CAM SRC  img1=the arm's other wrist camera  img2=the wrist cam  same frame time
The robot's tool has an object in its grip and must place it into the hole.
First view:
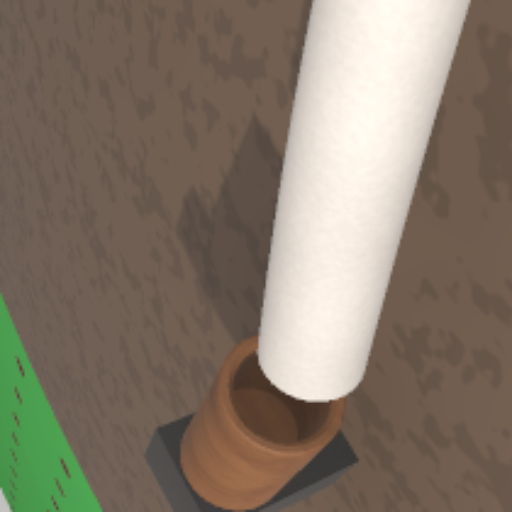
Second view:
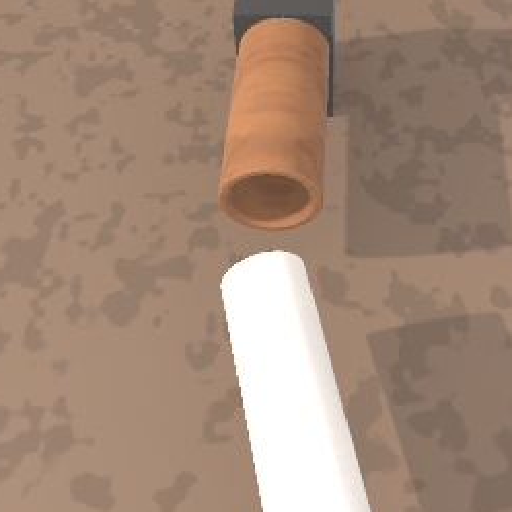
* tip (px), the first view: x=311, y=355
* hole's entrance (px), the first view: x=283, y=392
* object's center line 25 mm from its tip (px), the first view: x=338, y=222
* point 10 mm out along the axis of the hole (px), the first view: x=302, y=367
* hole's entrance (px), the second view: x=270, y=202
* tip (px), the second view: x=263, y=277
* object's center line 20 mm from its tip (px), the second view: x=290, y=395
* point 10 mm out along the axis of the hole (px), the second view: x=265, y=253
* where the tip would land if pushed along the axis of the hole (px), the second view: x=270, y=202
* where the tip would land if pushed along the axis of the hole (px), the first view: x=284, y=391

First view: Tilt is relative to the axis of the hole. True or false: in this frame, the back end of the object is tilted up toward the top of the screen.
True

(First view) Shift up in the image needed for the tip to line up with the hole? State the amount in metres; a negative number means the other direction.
-0.0001

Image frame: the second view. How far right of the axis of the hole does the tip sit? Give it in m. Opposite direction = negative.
0.0000
